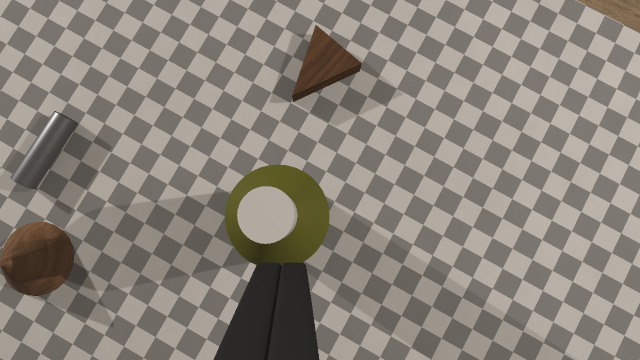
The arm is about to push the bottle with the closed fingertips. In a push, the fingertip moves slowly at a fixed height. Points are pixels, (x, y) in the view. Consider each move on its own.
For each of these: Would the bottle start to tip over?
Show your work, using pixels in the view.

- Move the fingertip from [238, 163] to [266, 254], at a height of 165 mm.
Center of mass: [284, 217]
The push is 165 mm up, and the edge of the base is 33 mm past the center of mass.
Tipping takes table friction over about 0.2, and most tables have more.
Answer: Yes.

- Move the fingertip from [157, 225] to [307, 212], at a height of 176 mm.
Center of mass: [284, 217]
The push is 176 mm up, and the edge of the base is 33 mm past the center of mass.
Tipping takes table friction over about 0.2, and most tables have more.
Answer: Yes.
